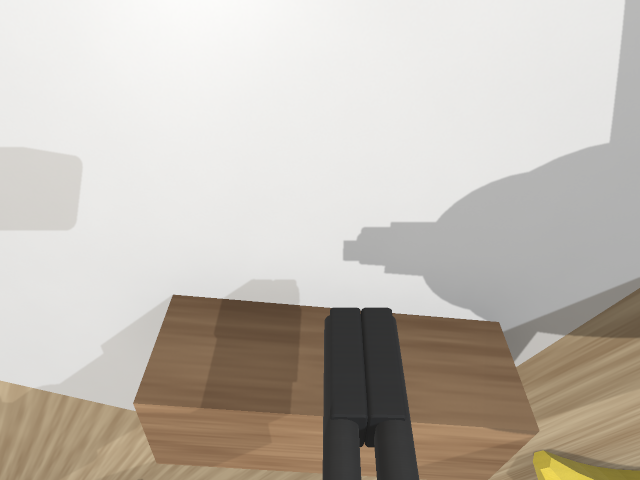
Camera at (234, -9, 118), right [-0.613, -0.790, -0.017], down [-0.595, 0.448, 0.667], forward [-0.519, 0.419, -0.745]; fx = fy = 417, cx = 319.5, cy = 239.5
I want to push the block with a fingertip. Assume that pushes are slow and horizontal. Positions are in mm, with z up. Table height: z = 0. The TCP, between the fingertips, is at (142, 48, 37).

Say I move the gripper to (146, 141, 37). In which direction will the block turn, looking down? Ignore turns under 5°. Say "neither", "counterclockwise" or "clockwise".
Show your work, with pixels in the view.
The push goes from (359, 325) to (164, 404).
In the view, it goes mostly left.
The center of mass is at (332, 391). Projected to the push's height, it's at (332, 419).
The push's line passes above the center of mass.
Pushing left, above the center of mass, turns it counterclockwise.
Answer: counterclockwise

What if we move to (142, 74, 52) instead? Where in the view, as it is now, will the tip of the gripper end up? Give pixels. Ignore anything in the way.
(293, 393)

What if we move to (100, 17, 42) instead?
(511, 364)

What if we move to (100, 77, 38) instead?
(359, 404)

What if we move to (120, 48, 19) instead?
(390, 313)

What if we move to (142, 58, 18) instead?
(335, 289)

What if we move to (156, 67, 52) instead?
(282, 366)

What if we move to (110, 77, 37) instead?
(344, 393)
